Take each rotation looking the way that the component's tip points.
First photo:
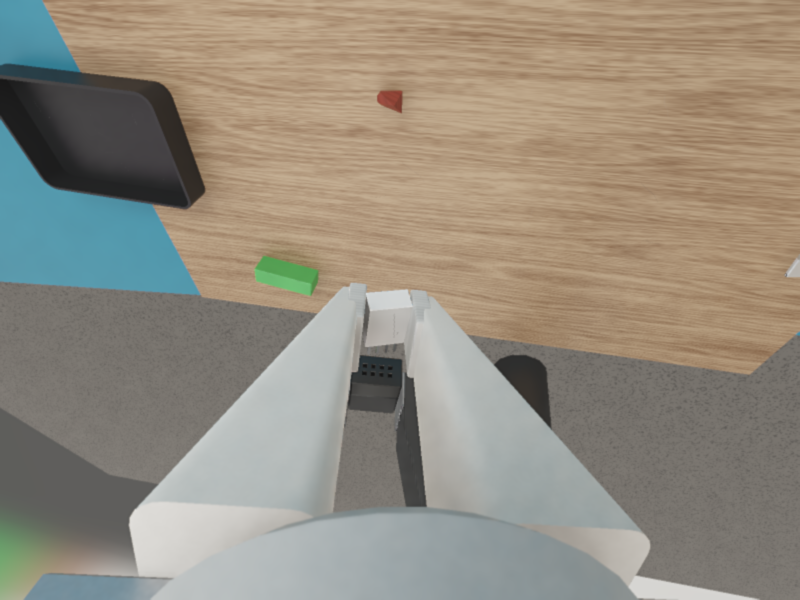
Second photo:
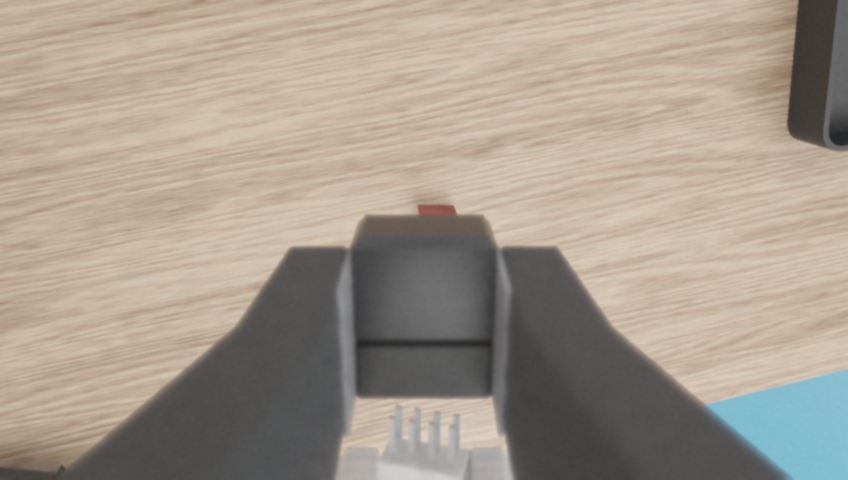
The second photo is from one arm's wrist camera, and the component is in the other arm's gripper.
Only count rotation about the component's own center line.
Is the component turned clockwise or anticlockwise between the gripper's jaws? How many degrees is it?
anticlockwise, 15 deg
